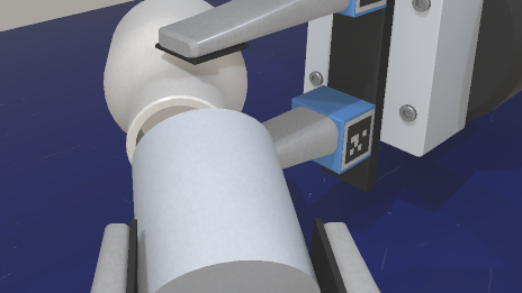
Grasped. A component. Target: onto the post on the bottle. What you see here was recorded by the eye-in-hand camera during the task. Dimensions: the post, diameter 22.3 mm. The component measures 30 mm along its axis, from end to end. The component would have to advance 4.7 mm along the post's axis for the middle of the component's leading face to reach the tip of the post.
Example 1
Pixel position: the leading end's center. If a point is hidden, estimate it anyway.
(203, 158)

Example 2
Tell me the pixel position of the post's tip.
(180, 146)

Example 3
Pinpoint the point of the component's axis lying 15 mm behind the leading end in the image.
(215, 225)

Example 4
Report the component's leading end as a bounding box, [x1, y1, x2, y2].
[132, 107, 273, 203]

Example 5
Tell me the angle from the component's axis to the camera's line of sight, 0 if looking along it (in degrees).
50

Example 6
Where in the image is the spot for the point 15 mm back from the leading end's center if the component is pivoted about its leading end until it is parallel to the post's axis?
(209, 205)

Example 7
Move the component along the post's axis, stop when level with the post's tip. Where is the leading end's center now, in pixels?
(201, 146)

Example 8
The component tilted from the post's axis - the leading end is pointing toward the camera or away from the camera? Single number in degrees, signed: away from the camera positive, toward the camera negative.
-19

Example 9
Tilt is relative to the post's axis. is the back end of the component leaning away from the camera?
yes

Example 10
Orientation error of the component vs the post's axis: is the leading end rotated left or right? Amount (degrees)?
2 degrees left

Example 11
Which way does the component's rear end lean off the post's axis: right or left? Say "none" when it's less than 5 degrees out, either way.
none

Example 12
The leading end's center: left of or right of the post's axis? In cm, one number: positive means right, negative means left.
0.44
